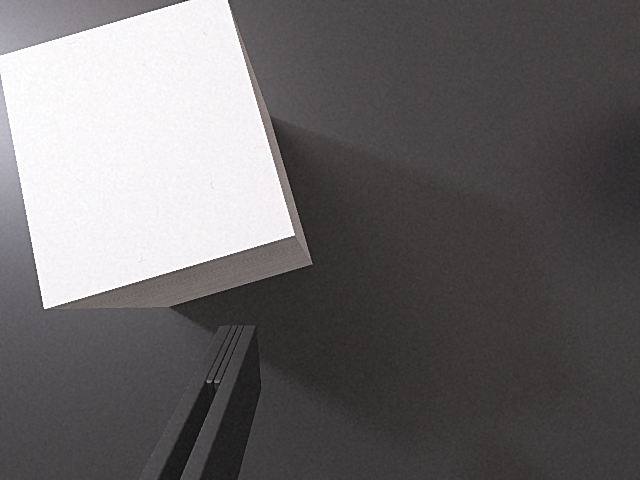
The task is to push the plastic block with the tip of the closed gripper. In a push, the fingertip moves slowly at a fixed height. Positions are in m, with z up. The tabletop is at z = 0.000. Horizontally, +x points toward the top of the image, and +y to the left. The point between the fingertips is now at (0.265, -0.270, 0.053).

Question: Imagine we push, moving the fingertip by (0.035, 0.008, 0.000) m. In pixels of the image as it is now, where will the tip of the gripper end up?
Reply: (215, 218)

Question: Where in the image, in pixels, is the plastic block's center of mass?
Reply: (190, 183)

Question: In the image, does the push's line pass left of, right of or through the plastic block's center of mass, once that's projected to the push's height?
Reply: Right of it

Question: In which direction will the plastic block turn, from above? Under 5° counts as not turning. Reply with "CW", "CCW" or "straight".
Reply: CCW
